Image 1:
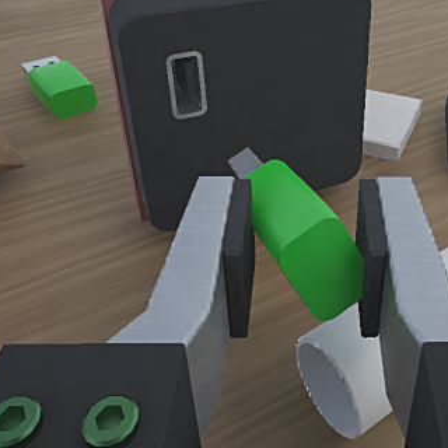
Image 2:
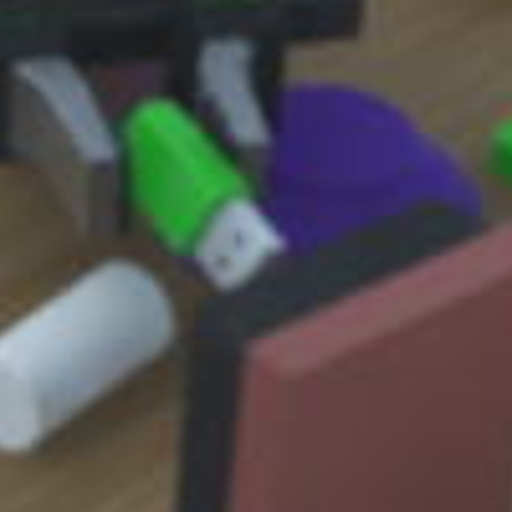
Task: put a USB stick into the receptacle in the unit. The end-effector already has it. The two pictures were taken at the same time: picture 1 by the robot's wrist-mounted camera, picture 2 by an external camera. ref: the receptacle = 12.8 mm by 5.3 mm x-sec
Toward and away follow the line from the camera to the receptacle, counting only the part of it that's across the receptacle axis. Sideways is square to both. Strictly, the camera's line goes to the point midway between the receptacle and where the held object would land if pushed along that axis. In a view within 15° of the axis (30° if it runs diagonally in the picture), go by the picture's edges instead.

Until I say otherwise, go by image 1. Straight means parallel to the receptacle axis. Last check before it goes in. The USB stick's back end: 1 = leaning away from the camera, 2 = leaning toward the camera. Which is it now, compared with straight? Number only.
2
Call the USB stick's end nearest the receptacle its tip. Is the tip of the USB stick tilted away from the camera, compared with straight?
Yes
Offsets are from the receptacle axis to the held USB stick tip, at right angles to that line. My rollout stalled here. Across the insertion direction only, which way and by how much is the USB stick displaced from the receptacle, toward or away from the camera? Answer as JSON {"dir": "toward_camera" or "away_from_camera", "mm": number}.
{"dir": "away_from_camera", "mm": 10.4}
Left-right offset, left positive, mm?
-1.6 mm
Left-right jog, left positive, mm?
1.6 mm
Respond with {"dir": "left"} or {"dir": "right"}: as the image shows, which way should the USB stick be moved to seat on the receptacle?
{"dir": "left"}
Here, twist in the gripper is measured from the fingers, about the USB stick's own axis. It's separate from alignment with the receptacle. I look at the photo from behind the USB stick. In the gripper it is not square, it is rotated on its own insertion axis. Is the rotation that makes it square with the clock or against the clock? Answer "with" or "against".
with
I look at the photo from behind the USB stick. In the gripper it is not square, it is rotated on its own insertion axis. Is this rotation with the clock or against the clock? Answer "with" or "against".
against
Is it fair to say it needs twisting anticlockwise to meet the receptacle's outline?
No
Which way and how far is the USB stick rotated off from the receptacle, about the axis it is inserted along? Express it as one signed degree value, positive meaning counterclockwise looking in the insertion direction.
+23°
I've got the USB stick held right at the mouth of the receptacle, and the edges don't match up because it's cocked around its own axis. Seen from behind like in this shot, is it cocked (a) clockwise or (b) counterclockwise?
b
